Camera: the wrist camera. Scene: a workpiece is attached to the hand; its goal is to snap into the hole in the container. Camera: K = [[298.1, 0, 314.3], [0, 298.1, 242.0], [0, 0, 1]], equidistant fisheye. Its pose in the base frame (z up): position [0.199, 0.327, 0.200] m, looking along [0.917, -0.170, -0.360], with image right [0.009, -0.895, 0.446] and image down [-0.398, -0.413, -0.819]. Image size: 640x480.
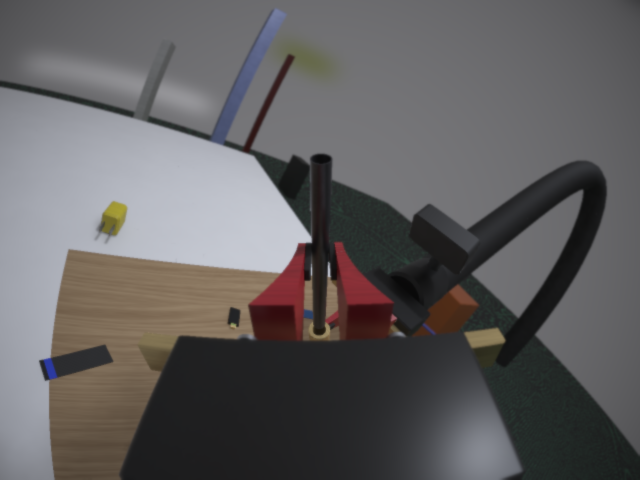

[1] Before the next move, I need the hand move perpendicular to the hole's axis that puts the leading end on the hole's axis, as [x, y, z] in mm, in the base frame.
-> [1.7, 0.5, 0.7]
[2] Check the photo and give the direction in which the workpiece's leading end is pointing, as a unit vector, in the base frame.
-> [0.38, -0.41, -0.83]
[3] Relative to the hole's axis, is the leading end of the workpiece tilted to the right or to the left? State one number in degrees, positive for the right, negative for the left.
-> -1
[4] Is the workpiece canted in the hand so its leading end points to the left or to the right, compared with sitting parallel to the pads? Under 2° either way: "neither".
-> neither
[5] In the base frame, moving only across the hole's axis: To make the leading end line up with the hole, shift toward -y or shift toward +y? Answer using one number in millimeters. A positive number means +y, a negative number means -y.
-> 0.5
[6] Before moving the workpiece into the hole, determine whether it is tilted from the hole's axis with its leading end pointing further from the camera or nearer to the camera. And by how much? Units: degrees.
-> 3° nearer
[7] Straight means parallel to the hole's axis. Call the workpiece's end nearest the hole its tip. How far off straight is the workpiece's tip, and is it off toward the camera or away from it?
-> 3°, toward the camera
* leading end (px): (319, 323)
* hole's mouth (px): (319, 329)
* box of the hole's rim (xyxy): [312, 323, 326, 335]
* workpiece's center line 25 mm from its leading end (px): (319, 300)
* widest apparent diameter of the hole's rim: 14 px
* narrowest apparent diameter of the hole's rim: 12 px
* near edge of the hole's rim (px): (319, 335)
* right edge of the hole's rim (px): (326, 329)
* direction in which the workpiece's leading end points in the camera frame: [0.00, 0.69, 0.72]
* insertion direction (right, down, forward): [0.02, 0.65, 0.76]
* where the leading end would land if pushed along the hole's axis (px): (319, 332)
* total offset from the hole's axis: 1.9 mm
